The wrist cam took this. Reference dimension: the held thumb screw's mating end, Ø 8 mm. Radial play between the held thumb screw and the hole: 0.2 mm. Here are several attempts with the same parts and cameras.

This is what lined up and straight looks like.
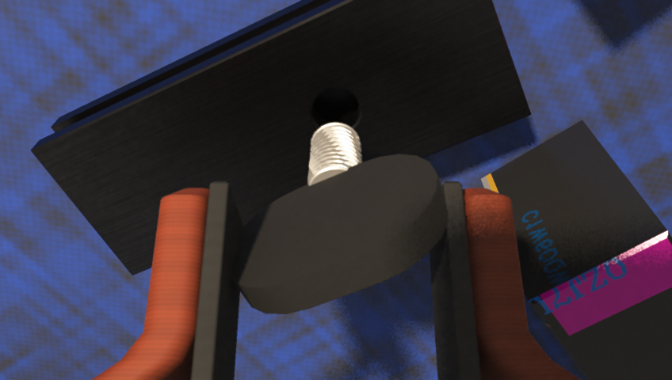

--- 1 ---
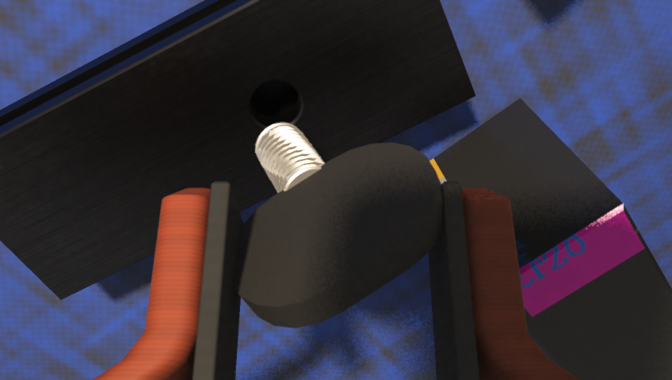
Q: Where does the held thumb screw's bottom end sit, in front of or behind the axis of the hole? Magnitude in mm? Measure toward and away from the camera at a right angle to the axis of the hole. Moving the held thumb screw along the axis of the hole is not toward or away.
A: 2.9 mm behind

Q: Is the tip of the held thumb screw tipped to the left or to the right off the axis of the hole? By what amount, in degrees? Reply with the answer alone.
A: 12.7 degrees left

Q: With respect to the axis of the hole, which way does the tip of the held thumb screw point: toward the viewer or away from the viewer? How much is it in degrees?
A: 2.6 degrees toward
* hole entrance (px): [275, 105]

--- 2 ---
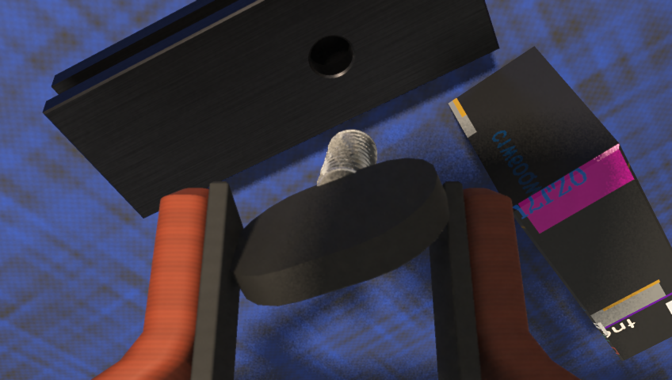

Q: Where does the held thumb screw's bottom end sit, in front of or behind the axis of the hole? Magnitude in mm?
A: 0.5 mm behind

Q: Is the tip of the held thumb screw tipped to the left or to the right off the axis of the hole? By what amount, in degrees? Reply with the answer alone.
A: 11.9 degrees right

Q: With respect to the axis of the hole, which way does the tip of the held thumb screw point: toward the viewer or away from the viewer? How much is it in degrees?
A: 16.3 degrees away
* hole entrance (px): [331, 57]

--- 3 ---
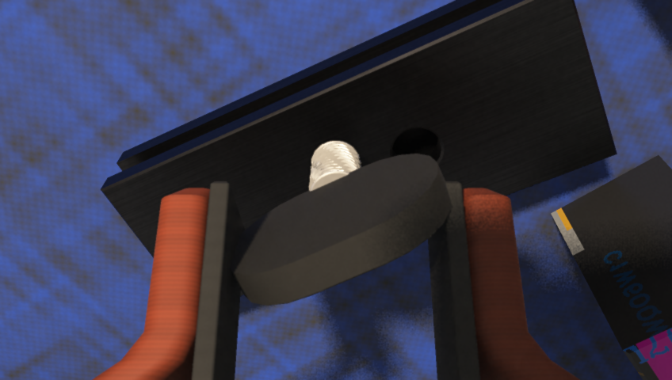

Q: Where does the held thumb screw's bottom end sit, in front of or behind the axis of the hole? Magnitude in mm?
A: 3.1 mm in front

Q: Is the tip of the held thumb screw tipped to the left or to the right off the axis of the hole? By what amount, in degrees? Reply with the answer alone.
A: 1.7 degrees left

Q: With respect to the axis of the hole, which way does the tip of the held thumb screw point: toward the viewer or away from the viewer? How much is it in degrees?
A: 9.4 degrees away
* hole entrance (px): [416, 151]

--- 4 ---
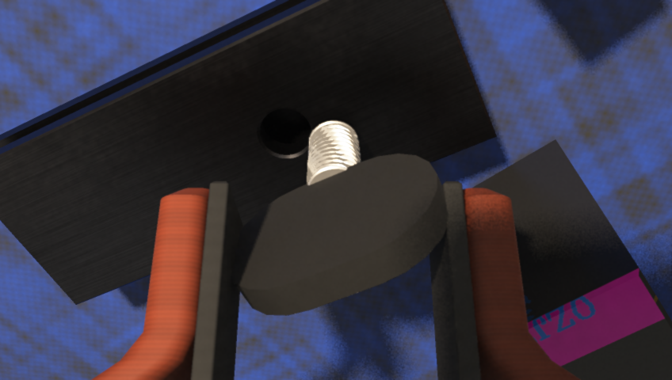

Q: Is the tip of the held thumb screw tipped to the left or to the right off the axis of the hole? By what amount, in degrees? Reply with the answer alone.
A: 0.9 degrees left

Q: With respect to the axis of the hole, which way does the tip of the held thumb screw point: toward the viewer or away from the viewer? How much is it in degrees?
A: 0.9 degrees toward
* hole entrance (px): [285, 133]

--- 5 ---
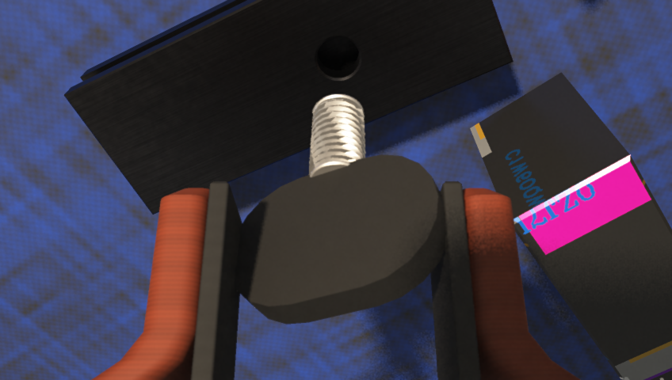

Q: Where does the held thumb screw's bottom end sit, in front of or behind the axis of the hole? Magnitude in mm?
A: 2.2 mm in front

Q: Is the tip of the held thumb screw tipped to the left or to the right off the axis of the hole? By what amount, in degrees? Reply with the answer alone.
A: 1.1 degrees right

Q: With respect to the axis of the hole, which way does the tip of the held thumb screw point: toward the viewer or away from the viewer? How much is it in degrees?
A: 16.8 degrees toward
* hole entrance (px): [338, 58]

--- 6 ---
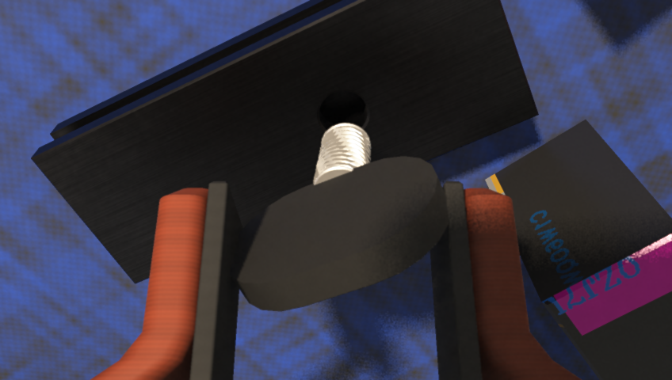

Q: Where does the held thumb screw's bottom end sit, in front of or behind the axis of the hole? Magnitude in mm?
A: 0.1 mm behind

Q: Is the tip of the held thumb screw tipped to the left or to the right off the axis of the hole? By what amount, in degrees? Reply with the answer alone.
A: 5.8 degrees right

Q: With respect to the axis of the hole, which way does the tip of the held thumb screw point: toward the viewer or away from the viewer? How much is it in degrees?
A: 0.7 degrees away
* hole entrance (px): [343, 114]

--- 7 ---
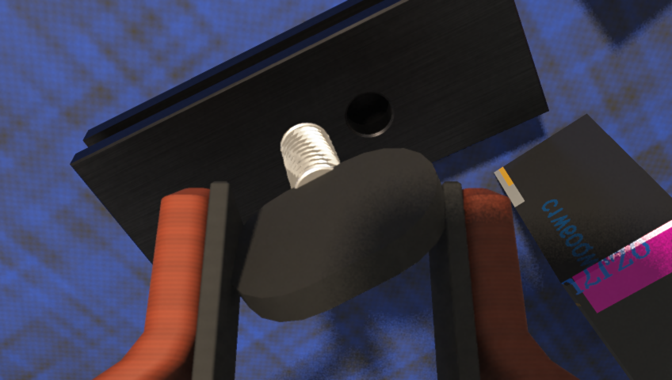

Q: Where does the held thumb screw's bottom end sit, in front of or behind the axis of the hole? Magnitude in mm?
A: 5.5 mm in front

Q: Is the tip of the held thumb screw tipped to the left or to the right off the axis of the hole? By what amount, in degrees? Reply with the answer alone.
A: 6.3 degrees left

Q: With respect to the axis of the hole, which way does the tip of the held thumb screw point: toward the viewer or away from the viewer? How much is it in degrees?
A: 1.5 degrees toward
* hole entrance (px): [369, 115]
